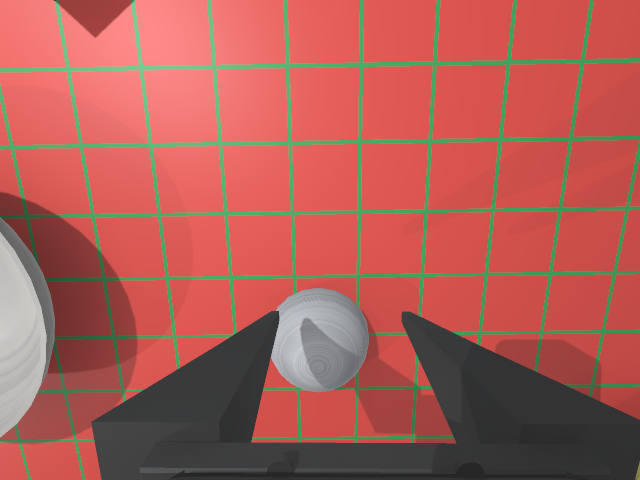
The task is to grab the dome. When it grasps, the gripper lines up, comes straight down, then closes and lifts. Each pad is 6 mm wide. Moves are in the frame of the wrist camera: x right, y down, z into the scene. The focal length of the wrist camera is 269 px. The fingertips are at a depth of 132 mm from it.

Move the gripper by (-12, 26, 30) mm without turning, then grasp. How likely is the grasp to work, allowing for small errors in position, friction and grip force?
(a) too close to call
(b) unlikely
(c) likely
a

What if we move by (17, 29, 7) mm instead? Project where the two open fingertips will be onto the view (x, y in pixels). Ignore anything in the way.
(314, 366) and (430, 367)

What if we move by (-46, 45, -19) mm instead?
(162, 435) and (305, 436)
